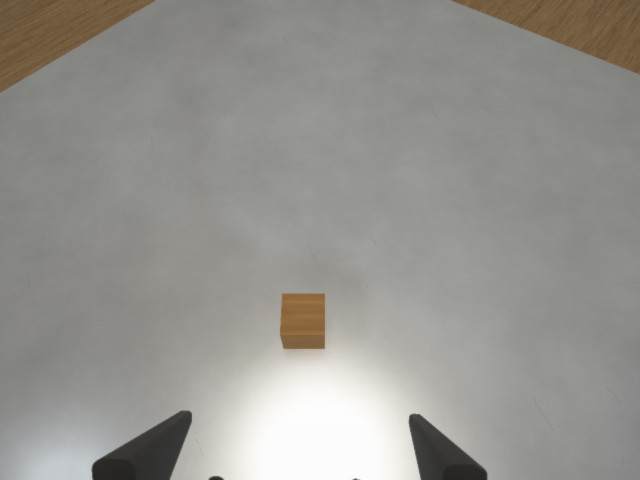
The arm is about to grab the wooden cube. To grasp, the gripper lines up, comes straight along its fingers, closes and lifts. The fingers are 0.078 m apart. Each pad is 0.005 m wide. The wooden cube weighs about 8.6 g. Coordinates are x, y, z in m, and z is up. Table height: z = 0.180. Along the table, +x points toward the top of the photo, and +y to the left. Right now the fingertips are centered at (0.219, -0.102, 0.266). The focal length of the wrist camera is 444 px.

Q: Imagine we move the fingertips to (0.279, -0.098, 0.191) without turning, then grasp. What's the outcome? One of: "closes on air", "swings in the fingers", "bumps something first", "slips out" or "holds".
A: holds

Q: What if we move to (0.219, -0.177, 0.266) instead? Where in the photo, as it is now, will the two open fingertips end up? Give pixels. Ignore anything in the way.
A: (399, 416) and (619, 419)

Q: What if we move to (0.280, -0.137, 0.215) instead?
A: (299, 312) and (447, 313)
